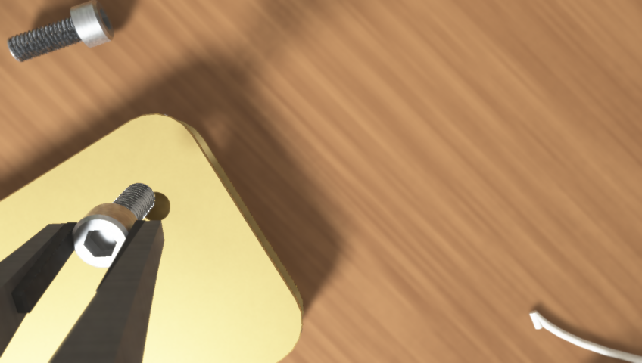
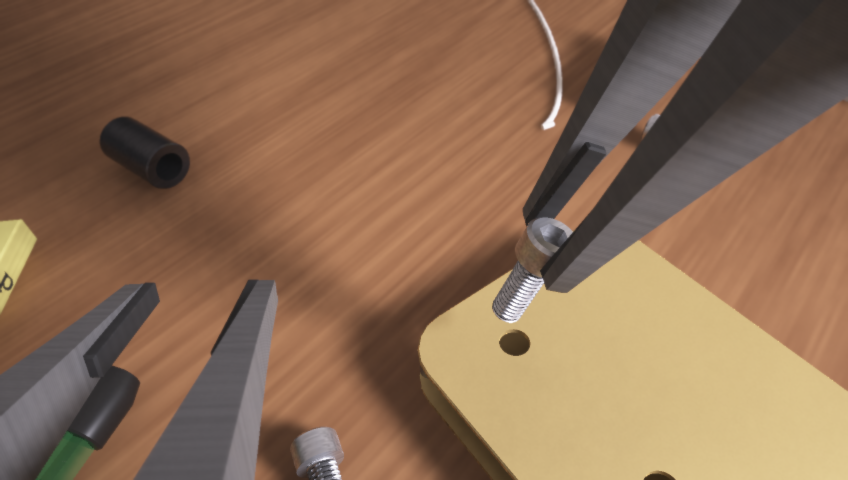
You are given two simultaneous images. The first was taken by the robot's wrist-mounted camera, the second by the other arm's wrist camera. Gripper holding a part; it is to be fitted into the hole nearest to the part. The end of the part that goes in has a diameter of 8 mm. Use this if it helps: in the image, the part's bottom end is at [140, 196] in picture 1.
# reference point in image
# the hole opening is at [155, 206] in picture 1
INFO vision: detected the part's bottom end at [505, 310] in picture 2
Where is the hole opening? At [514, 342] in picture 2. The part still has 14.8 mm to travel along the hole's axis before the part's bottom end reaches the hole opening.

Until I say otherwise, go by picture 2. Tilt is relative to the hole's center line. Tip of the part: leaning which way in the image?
Left
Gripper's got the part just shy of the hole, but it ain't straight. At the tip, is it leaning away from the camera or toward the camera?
Toward
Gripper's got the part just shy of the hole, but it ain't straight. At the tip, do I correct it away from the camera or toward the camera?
Away
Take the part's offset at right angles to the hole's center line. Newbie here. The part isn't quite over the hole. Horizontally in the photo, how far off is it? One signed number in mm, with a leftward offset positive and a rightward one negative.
+3 mm
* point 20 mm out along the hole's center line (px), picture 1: [132, 211]
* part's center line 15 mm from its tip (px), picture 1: [121, 218]
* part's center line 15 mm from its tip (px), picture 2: [529, 273]
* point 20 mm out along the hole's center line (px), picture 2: [521, 298]
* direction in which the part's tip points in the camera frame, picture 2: [-0.28, 0.66, 0.69]
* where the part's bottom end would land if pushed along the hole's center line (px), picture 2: [501, 342]
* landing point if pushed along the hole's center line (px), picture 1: [156, 194]
